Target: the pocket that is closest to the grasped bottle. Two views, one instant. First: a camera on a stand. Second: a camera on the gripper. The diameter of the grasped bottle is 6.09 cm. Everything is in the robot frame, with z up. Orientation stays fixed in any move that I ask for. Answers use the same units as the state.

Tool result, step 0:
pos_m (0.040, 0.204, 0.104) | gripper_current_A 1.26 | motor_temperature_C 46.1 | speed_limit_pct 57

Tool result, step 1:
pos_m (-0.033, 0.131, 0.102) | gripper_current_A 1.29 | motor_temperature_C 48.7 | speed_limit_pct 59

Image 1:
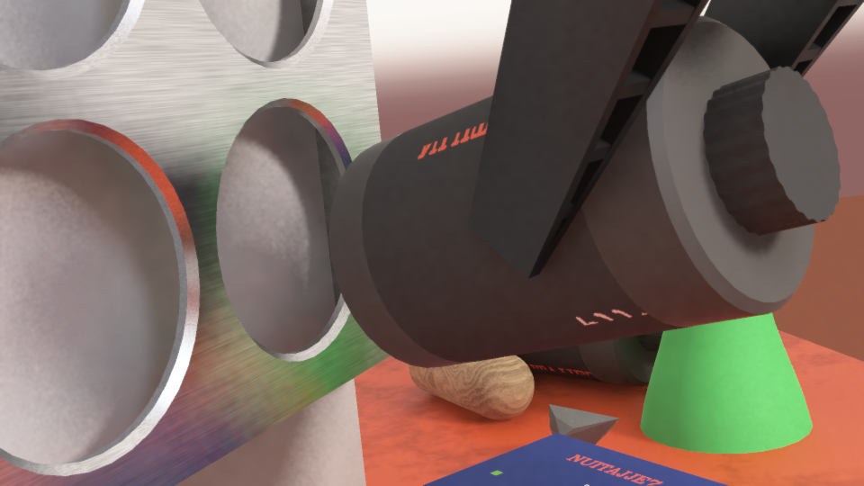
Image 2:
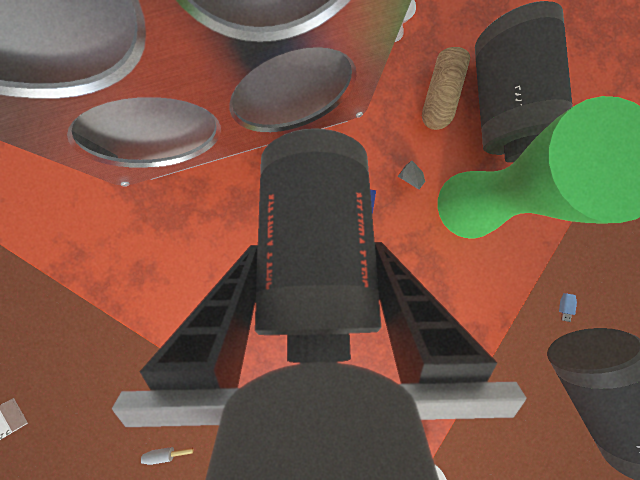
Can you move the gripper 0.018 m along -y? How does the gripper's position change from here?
(0.000, -0.018, 0.000)
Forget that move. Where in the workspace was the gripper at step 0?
(0.040, 0.204, 0.104)
